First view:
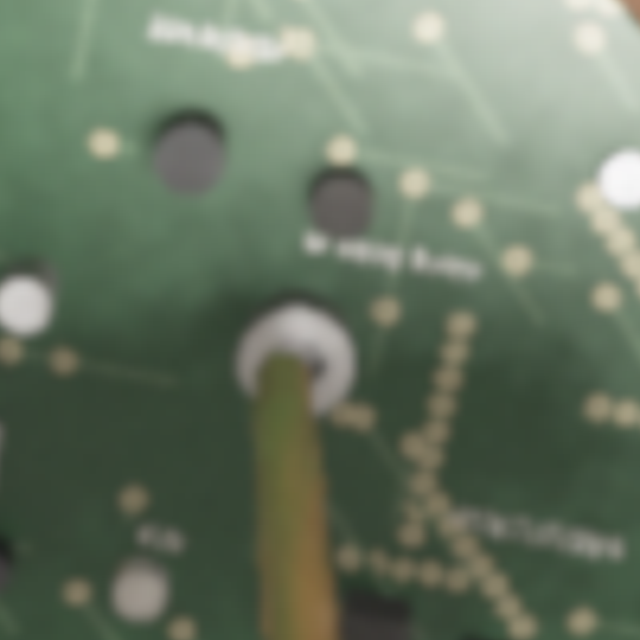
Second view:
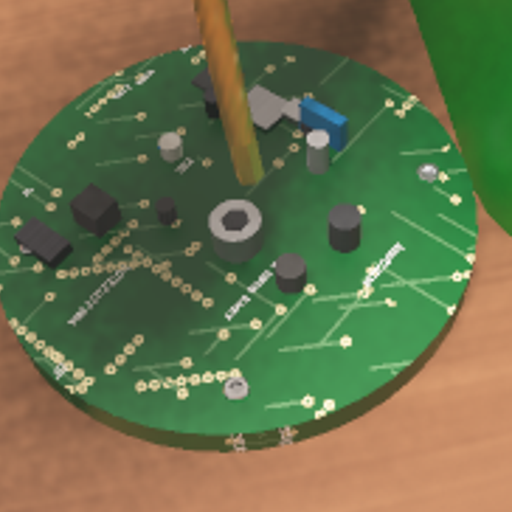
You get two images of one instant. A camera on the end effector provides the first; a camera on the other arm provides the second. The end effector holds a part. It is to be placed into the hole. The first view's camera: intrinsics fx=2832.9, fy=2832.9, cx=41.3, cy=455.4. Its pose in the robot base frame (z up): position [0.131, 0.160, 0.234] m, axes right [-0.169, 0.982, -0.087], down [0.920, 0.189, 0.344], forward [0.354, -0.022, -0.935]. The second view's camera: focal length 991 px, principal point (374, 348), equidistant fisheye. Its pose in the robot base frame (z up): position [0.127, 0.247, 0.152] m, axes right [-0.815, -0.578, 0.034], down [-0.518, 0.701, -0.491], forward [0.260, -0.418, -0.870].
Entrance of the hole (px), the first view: (296, 364)
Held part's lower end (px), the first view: (281, 373)
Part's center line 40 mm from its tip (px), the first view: (299, 613)
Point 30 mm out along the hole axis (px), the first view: (294, 496)
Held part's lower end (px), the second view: (250, 176)
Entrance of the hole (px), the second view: (235, 220)
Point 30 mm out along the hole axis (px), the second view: (219, 100)
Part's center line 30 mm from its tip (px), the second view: (219, 43)
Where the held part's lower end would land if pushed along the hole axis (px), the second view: (255, 222)
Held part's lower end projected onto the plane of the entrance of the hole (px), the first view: (282, 324)
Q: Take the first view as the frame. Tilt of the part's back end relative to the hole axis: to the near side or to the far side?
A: Far side
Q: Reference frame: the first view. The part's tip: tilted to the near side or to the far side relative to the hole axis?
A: Near side
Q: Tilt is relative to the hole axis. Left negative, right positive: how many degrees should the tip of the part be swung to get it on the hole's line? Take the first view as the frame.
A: 2°
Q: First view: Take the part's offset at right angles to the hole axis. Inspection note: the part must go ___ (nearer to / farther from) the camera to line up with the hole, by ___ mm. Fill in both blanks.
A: Farther from, 3 mm
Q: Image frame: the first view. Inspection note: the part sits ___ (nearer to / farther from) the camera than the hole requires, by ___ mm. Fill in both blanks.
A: Nearer to, 3 mm
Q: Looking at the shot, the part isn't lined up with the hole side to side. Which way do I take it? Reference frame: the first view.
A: Right
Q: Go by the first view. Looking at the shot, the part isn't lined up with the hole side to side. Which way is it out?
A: Left
